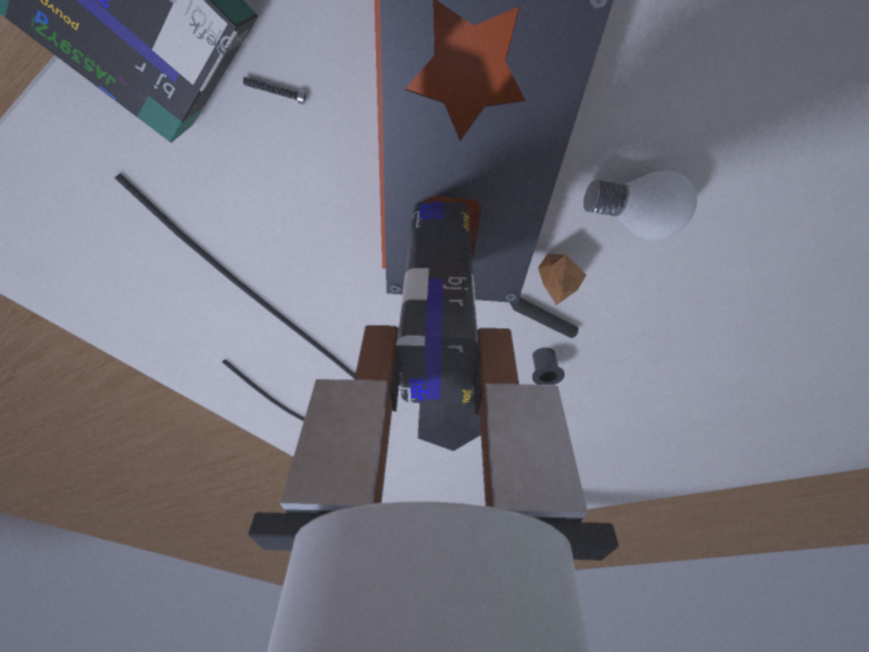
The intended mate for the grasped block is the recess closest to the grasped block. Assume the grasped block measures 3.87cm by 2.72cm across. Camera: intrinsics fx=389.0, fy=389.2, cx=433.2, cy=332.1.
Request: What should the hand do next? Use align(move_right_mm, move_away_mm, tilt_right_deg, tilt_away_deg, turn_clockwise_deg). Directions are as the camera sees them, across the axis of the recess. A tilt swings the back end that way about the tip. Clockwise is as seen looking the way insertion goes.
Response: align(4.6, -1.2, 0, 1, 4)

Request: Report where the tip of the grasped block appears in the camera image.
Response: (440, 236)

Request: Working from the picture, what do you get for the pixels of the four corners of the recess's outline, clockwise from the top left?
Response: (423, 195), (483, 200), (471, 267), (419, 263)

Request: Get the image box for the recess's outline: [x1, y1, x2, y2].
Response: [419, 195, 483, 267]

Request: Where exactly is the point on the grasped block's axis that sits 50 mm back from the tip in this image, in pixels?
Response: (438, 300)

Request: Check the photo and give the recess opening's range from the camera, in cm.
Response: 20.7 cm

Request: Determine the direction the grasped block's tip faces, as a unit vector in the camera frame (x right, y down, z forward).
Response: [0.03, -0.72, 0.69]

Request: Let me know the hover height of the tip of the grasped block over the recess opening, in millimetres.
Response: 0 mm

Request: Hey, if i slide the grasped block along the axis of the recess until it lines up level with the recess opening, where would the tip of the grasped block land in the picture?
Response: (440, 236)

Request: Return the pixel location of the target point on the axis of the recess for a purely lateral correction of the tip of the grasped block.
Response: (449, 234)

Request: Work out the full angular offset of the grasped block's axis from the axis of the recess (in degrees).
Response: 1°
